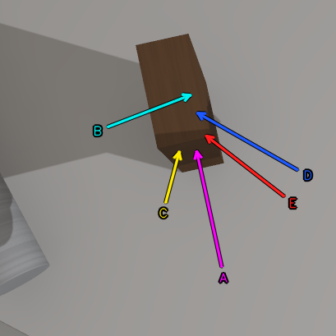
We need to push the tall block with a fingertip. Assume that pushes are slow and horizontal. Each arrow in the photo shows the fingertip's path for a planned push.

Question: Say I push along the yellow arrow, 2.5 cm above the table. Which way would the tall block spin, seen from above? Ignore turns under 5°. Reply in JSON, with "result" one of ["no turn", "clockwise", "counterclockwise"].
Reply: {"result": "no turn"}
